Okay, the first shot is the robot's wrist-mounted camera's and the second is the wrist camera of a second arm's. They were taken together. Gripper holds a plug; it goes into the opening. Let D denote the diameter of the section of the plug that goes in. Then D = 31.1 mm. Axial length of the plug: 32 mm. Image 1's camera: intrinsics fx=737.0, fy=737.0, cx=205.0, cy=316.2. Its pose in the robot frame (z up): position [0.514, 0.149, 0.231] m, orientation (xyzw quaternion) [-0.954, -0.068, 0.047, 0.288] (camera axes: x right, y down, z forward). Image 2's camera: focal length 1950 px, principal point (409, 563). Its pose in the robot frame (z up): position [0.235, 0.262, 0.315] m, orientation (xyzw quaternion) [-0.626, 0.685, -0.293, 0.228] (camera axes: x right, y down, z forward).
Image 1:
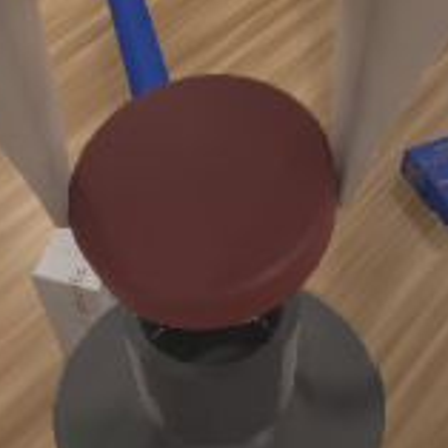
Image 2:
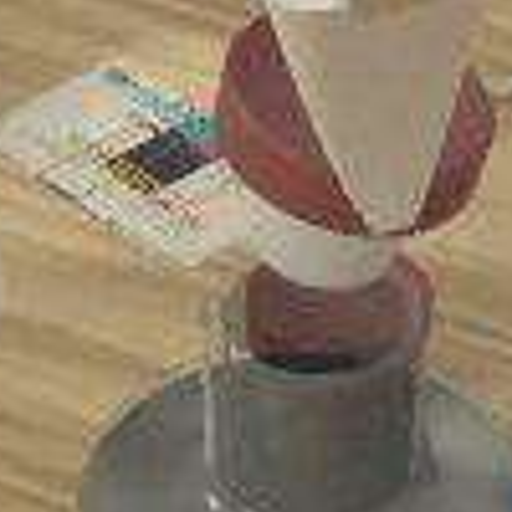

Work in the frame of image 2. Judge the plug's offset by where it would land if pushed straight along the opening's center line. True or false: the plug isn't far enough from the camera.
False
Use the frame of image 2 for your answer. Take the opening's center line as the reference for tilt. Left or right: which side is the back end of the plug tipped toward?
Right
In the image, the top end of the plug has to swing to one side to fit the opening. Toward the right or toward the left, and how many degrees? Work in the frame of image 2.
Toward the left, 11.2°
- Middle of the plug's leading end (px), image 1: (227, 269)
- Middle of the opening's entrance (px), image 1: (209, 301)
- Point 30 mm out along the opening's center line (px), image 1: (202, 204)
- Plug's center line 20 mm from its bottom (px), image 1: (208, 215)
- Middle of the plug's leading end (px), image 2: (319, 236)
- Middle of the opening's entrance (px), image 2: (315, 313)
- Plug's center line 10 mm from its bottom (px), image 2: (332, 192)
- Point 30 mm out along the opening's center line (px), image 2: (319, 166)
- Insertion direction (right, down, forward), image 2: [-0.05, 0.69, 0.72]
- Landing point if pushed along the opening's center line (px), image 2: (318, 297)
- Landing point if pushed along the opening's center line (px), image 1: (229, 306)
